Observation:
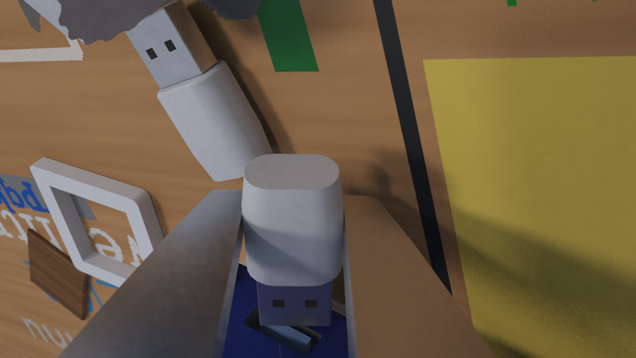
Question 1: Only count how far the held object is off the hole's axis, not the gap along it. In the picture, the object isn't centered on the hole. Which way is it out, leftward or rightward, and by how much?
Rightward, 2 mm
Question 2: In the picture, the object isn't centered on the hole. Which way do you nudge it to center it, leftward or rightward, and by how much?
Leftward, 2 mm
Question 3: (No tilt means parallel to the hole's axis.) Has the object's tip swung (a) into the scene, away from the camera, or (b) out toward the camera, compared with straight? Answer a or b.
b
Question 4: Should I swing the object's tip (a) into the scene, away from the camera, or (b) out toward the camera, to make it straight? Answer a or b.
a
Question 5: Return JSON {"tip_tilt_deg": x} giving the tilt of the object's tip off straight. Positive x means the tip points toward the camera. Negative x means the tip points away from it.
{"tip_tilt_deg": 5}
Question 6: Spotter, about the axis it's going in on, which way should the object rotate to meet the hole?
Clockwise
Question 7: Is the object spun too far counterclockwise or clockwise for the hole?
Counterclockwise
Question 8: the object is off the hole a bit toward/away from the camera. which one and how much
away, 2 mm
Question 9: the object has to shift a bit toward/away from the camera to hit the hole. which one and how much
toward, 2 mm
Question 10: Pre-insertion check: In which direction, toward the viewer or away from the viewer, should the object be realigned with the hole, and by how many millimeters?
Toward the viewer, 2 mm
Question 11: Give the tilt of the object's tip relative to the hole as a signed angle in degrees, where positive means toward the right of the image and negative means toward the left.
+3°
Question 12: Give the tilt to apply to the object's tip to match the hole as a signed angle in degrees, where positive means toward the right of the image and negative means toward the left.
-3°
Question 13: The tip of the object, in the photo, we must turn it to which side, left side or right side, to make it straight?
left
